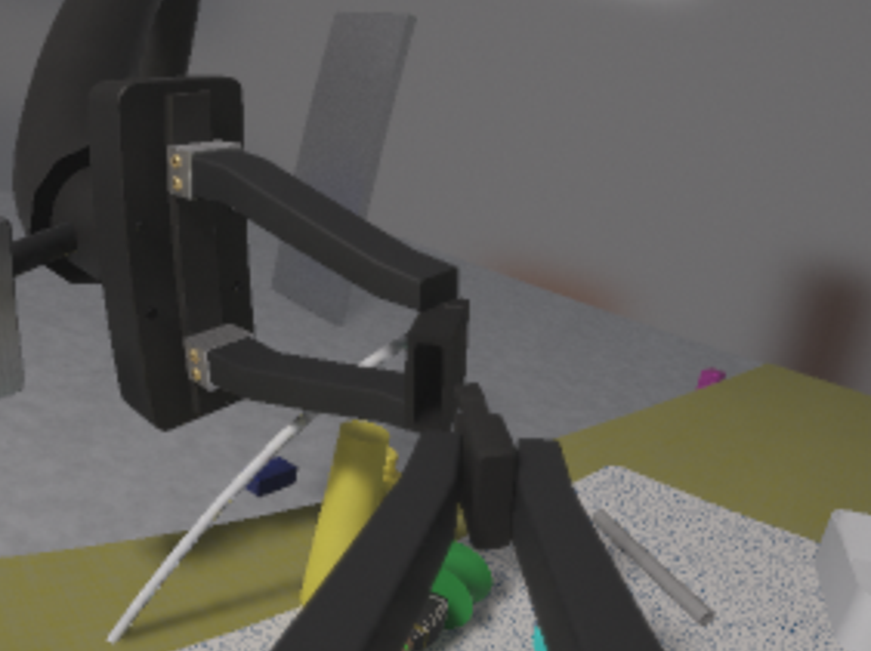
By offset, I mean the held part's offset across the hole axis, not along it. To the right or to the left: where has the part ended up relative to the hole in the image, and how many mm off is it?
To the right, 11.2 mm
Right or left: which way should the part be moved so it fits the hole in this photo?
left
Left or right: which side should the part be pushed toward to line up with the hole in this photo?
left
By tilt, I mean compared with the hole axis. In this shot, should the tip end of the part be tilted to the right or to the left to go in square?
It should be tilted to the right.
